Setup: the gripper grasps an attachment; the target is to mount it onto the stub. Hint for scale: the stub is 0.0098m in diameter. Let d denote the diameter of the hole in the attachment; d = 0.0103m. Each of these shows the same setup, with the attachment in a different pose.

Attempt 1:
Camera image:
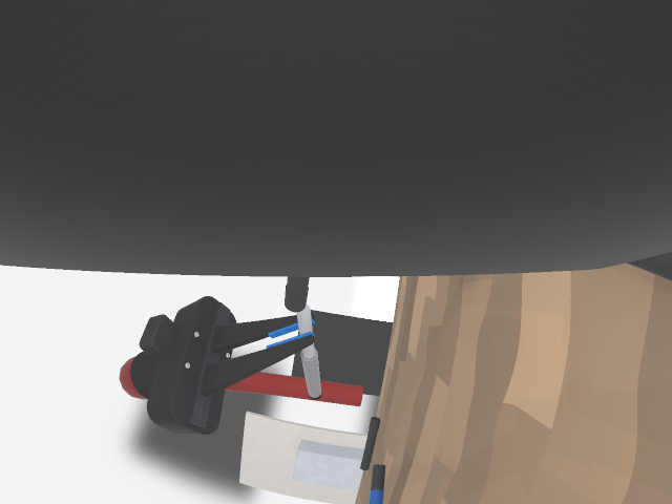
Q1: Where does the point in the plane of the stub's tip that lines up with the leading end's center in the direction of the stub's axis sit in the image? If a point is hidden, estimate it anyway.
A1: [296, 311]

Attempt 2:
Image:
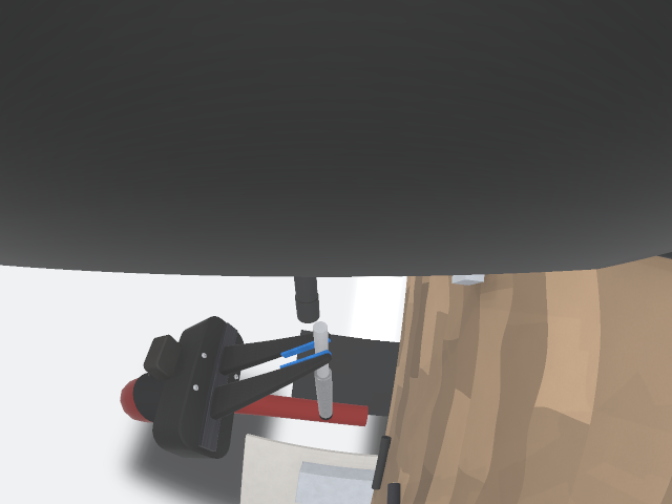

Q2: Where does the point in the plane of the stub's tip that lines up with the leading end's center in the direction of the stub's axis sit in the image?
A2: [309, 328]

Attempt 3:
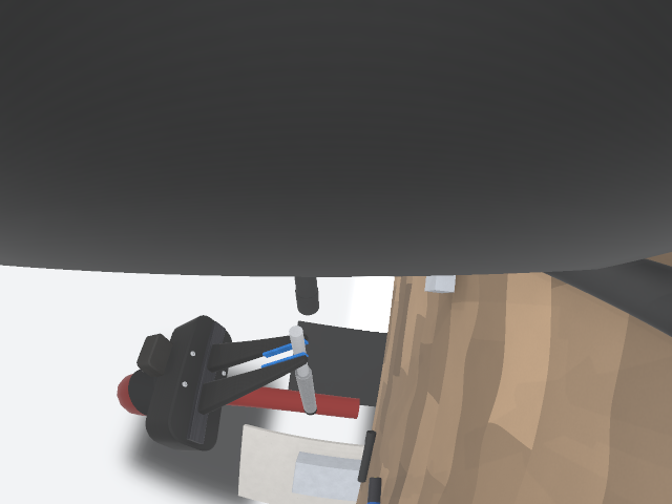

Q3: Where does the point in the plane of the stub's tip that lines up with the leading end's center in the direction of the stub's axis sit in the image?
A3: [310, 326]

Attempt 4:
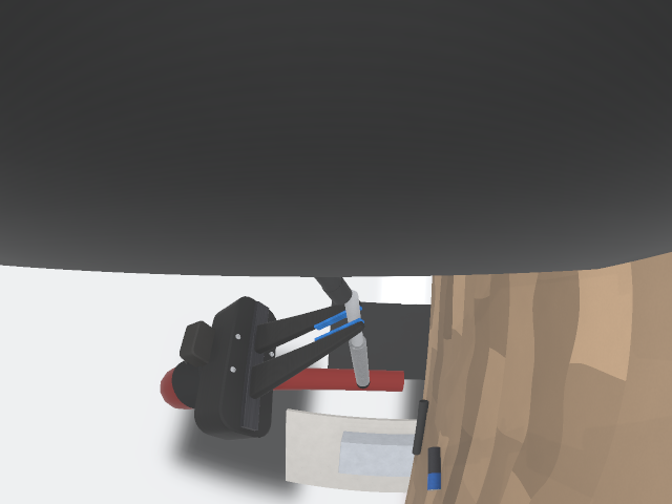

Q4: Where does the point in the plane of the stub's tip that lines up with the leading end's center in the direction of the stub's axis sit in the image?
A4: [342, 298]

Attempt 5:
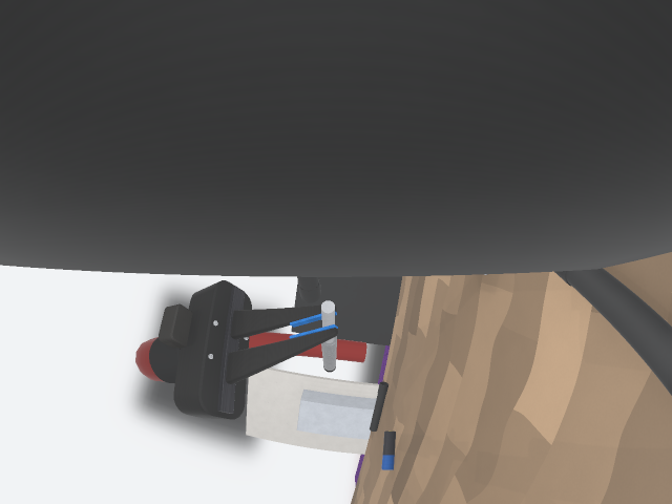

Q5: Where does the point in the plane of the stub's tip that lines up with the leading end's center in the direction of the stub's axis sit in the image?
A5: [311, 301]

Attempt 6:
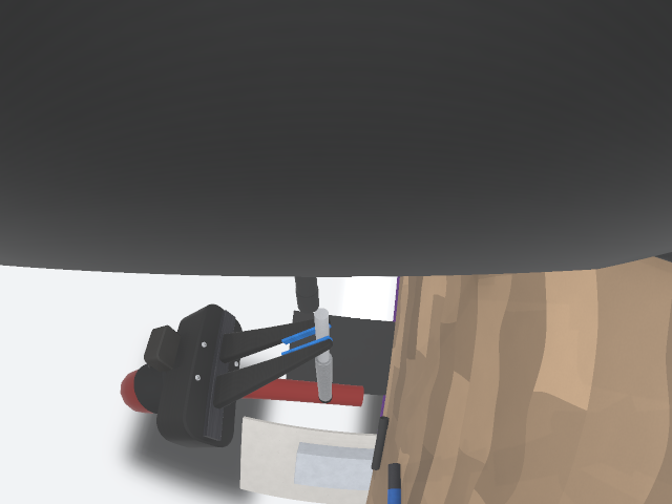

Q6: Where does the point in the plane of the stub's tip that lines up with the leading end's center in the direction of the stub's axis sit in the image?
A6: [309, 311]
